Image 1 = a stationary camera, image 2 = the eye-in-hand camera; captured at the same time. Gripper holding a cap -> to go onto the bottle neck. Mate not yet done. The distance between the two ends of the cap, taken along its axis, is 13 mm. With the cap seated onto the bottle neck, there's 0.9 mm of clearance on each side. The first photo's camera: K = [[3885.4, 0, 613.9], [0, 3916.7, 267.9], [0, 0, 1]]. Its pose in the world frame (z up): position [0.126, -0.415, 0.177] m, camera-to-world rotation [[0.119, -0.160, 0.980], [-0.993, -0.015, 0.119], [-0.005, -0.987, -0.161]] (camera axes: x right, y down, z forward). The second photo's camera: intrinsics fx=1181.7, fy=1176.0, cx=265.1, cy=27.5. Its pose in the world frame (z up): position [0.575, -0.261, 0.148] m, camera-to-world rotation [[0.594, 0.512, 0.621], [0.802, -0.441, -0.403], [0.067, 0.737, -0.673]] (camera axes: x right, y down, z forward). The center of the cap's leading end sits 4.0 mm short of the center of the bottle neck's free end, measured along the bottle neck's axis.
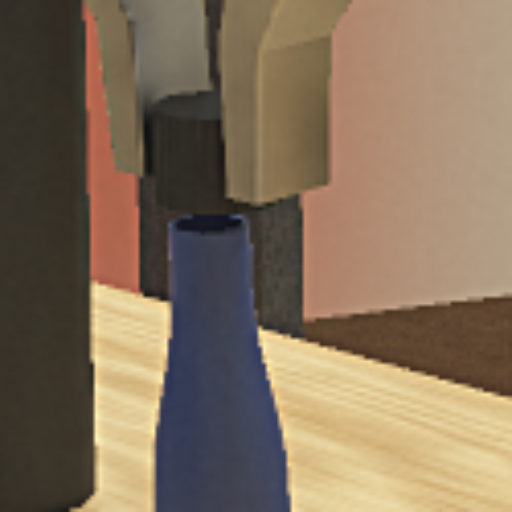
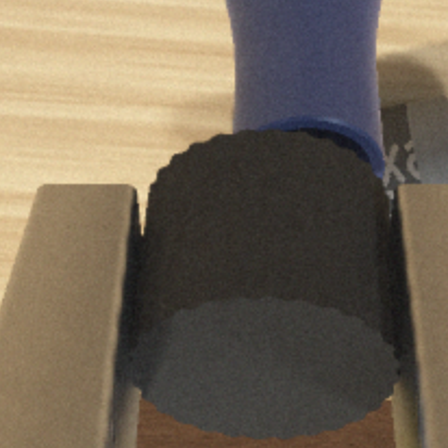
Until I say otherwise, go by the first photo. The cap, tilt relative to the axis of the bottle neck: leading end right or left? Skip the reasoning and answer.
Left

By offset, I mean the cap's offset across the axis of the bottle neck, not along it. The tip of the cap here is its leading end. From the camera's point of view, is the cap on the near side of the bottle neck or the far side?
The near side.

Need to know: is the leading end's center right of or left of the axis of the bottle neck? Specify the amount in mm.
Right, 1.5 mm

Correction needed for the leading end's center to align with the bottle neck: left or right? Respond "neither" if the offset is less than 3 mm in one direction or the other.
neither

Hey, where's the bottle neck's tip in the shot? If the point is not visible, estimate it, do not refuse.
[208, 223]

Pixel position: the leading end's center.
[218, 198]

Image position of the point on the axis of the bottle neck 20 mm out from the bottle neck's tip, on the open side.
[201, 78]

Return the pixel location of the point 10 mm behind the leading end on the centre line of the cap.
[216, 126]

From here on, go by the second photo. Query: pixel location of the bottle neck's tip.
[308, 170]

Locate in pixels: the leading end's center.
[268, 208]

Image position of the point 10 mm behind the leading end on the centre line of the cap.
[265, 333]

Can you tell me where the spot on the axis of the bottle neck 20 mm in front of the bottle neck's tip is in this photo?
[314, 421]

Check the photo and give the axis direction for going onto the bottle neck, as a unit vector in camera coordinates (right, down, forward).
[0.01, -0.67, 0.74]

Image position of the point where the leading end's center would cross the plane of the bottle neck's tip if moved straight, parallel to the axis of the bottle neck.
[268, 165]

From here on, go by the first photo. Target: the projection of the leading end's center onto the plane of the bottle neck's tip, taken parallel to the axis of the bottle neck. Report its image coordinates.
[219, 227]

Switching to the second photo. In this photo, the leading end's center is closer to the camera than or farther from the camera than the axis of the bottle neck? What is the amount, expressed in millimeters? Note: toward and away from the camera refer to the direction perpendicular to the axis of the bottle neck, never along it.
Closer, 0.6 mm

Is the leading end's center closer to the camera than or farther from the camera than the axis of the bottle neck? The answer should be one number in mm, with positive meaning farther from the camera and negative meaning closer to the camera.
-0.6
